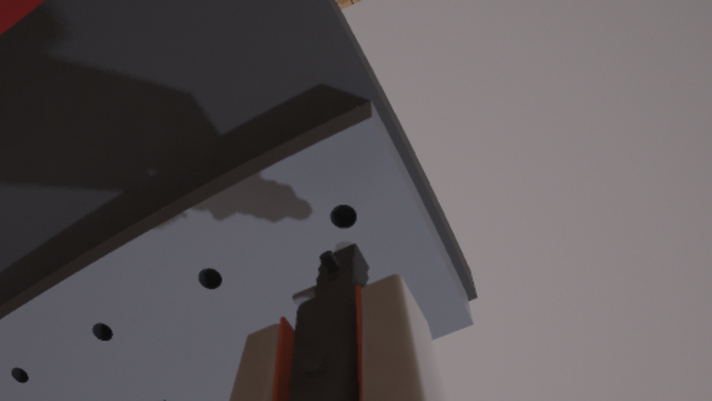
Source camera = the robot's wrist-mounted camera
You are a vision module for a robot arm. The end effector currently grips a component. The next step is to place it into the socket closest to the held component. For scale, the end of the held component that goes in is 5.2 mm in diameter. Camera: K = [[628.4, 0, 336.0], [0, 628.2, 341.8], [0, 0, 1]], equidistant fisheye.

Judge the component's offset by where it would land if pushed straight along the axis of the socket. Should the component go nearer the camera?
Yes

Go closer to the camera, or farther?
Closer.

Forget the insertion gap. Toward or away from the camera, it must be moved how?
Toward the camera

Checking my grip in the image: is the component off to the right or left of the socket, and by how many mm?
Right, 1 mm

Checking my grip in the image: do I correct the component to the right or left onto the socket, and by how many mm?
Left, 1 mm

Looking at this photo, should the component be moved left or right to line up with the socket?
It should be moved left.
